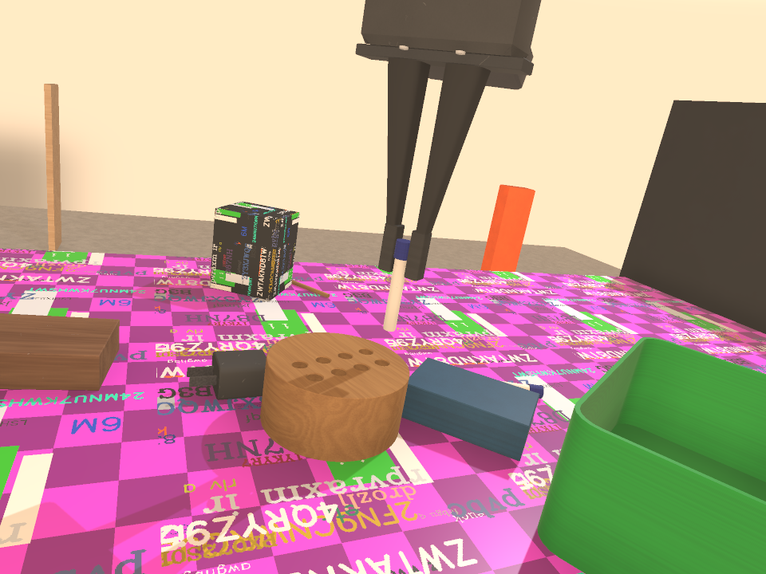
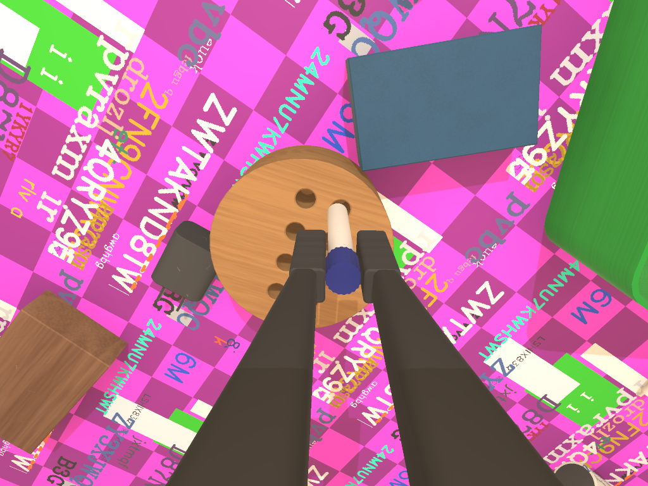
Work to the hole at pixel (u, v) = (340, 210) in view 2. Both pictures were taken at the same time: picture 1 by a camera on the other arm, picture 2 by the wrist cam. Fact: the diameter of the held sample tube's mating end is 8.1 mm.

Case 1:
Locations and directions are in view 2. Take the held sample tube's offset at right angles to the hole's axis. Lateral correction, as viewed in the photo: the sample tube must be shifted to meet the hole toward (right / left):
Right

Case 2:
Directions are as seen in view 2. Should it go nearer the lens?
No

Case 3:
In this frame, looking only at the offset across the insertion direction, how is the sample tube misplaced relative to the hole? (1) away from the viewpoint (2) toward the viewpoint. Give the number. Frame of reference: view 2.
2
